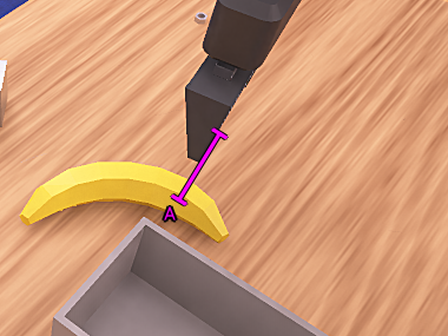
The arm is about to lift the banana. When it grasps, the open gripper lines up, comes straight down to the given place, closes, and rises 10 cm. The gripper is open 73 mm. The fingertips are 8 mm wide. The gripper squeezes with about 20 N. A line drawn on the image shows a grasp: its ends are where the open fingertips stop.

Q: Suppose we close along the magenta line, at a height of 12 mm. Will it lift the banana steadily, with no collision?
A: No.
